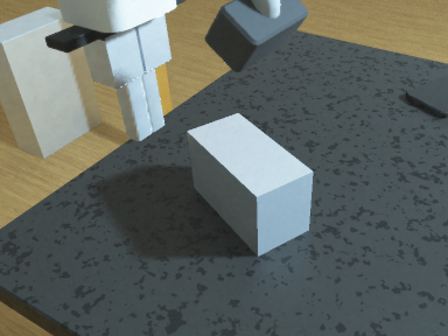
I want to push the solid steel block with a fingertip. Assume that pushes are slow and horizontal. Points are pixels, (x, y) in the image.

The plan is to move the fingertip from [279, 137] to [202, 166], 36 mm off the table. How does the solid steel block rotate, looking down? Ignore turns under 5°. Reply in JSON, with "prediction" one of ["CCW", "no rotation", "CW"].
{"prediction": "CCW"}
